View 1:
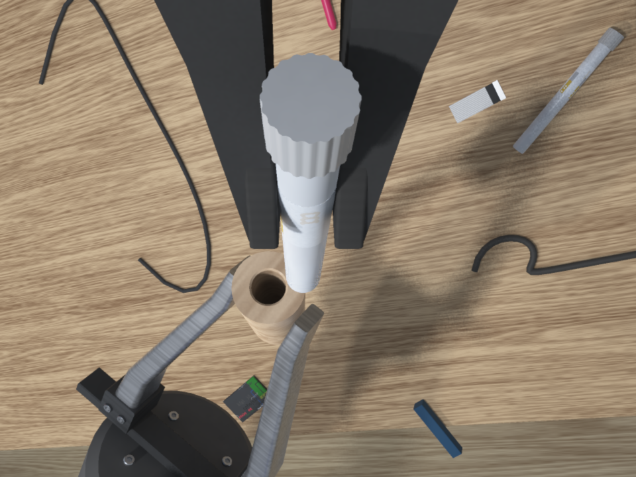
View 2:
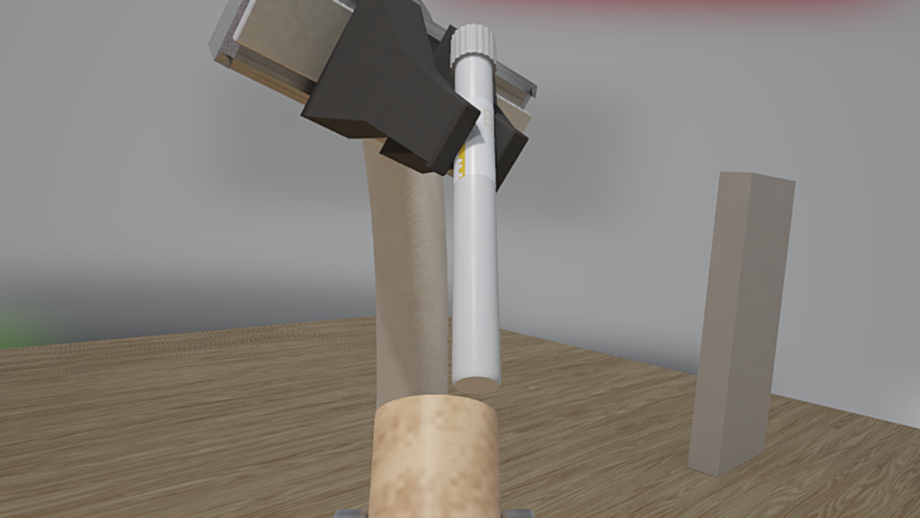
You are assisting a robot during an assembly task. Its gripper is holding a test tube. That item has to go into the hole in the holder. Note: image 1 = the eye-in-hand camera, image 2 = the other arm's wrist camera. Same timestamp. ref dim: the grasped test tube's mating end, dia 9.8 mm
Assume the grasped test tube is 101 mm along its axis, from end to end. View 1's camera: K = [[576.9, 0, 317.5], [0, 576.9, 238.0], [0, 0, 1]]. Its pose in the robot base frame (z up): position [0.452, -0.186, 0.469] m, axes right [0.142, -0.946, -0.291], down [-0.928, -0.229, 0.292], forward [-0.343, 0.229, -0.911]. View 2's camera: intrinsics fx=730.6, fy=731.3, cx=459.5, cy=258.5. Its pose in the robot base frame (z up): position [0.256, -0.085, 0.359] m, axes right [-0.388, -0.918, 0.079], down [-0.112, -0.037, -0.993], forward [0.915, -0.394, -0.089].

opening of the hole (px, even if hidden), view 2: (436, 418)
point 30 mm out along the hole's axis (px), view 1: (261, 264)
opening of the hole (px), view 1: (268, 286)
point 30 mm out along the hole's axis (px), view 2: (439, 277)
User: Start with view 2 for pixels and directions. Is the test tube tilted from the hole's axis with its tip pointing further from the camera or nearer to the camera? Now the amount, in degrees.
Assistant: 1 deg nearer
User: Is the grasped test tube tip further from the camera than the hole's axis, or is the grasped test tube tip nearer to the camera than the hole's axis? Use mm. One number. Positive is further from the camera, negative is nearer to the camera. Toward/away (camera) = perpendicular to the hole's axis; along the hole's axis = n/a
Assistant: 7.3
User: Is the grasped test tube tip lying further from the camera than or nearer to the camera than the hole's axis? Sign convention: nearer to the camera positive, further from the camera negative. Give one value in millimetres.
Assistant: -7.3
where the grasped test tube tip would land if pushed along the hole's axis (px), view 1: (303, 283)
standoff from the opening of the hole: 9.4 mm
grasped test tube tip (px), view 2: (476, 385)
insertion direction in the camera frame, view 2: [0.00, 0.84, -0.54]
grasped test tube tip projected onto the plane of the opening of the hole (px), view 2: (477, 431)
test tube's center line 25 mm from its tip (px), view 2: (475, 277)
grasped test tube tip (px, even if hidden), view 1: (303, 276)
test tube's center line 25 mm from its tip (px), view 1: (304, 254)
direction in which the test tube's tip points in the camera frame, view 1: [-0.03, 0.28, 0.96]
